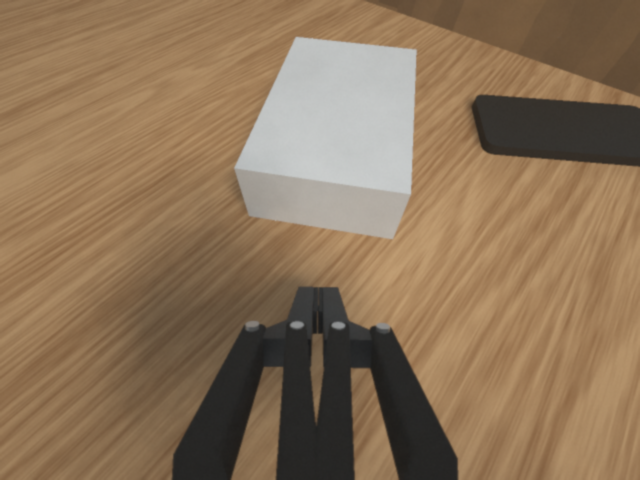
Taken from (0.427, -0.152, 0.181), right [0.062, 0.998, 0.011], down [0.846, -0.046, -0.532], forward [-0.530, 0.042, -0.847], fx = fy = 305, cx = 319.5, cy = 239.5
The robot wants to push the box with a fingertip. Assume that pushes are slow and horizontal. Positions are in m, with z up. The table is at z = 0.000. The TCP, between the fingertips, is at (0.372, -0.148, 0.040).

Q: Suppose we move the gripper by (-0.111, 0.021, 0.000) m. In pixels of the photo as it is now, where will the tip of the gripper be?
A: (338, 142)

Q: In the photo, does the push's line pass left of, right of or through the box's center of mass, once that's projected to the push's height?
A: Through it

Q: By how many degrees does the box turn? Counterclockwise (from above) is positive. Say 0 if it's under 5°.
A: 0

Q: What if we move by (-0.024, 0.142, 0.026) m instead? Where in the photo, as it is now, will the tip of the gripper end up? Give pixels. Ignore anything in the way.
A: (612, 213)

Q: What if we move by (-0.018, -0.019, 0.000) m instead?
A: (280, 266)
